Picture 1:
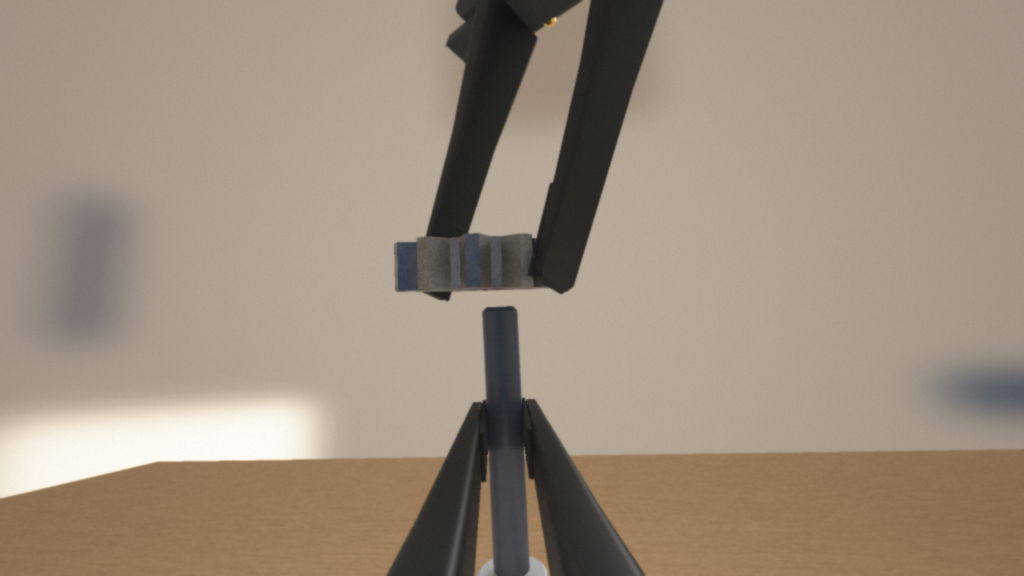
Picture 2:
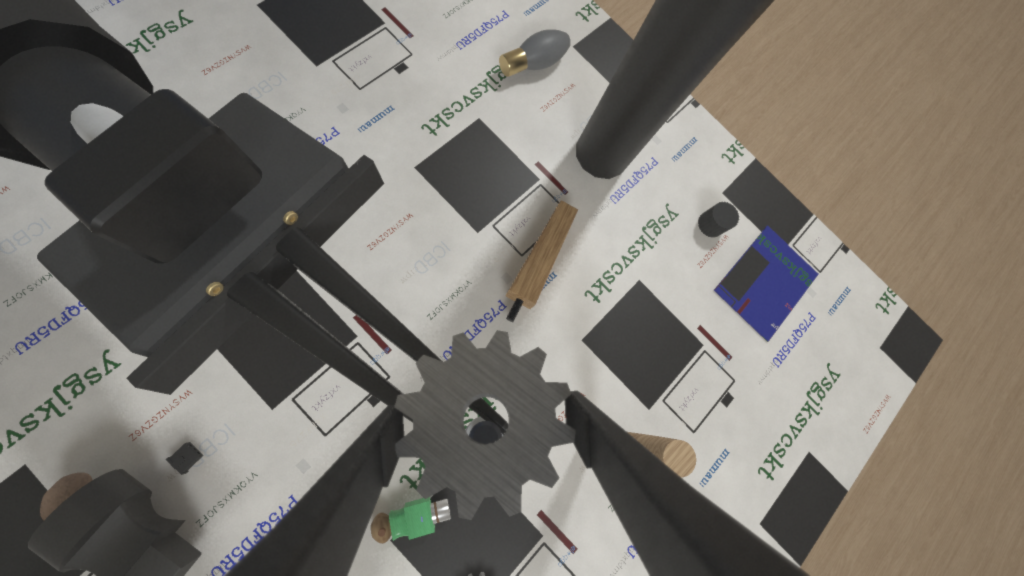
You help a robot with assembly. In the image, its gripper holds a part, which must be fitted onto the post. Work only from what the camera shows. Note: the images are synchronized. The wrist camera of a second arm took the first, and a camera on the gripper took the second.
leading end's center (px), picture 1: (484,289)
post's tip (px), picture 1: (499,306)
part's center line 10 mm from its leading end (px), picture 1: (482,246)
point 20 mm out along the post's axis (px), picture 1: (495,223)
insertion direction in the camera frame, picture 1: [0.05, 1.00, -0.04]
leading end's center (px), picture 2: (486,420)
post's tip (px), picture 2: (485,438)
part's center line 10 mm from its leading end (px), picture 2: (485,418)
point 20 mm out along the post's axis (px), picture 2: (485,438)
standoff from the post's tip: 4.2 mm
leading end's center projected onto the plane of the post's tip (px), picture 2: (486,420)
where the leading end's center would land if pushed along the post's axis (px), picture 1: (484,307)

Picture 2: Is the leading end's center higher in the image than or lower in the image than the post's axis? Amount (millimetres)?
higher, 4.2 mm

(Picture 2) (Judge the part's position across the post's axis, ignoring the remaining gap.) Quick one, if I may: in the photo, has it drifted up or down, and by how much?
Up, 4.2 mm

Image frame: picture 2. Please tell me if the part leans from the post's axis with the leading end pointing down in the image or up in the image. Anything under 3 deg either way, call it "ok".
ok
